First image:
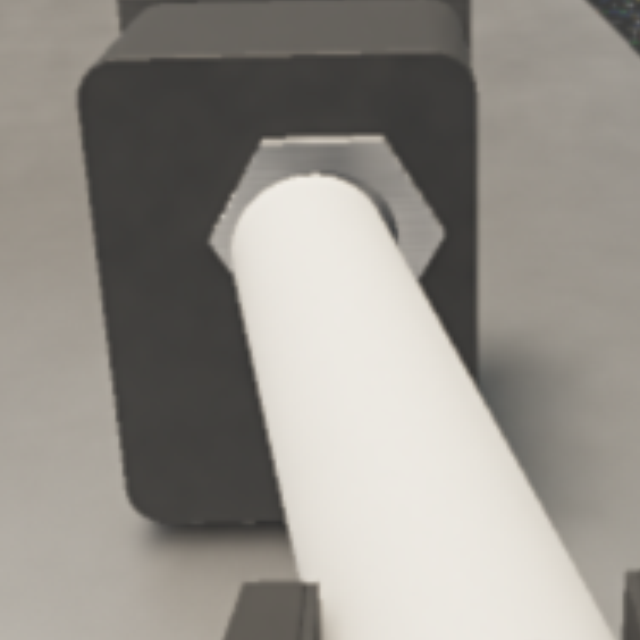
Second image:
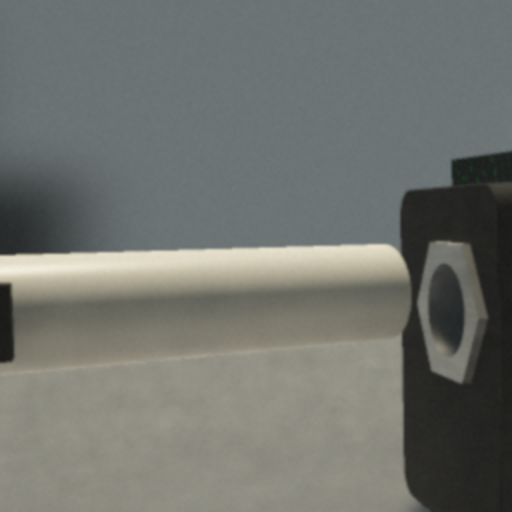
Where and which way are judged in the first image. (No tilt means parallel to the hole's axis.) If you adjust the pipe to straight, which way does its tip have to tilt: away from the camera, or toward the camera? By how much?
Toward the camera, 3 degrees

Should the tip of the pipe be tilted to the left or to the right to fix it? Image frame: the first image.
The tip should be tilted to the right.

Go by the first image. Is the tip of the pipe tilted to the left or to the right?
The tip is tilted to the left.

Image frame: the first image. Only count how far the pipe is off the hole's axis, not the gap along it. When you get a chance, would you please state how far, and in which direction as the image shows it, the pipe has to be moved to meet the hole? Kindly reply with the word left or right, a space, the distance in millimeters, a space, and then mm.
right 3.0 mm

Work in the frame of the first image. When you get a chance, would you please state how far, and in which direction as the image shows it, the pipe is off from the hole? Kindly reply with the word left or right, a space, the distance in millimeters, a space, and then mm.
left 3.0 mm

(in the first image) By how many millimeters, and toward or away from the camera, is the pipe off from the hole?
5.7 mm toward the camera.
